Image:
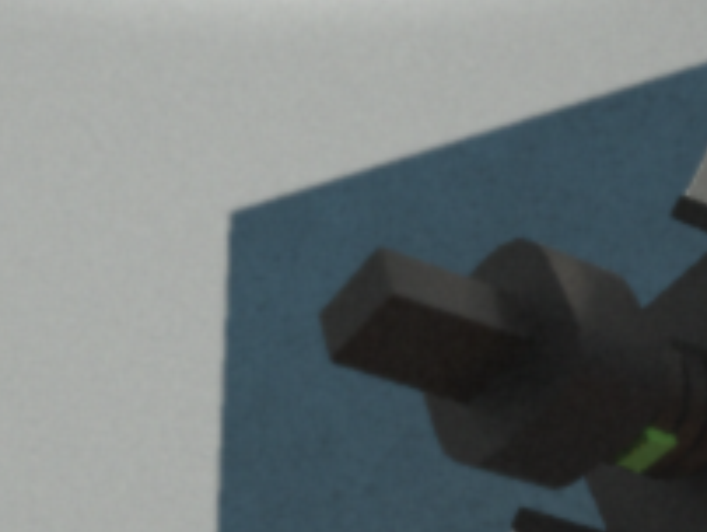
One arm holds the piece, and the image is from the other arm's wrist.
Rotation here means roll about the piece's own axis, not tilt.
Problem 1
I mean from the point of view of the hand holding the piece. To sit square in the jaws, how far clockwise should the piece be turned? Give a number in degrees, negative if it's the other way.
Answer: +27
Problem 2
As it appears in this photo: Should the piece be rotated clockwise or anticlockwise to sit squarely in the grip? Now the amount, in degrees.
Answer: Anticlockwise, 27 deg
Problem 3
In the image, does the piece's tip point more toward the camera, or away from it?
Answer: Toward
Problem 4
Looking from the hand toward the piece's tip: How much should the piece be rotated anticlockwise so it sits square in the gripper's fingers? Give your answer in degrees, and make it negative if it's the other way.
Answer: -27
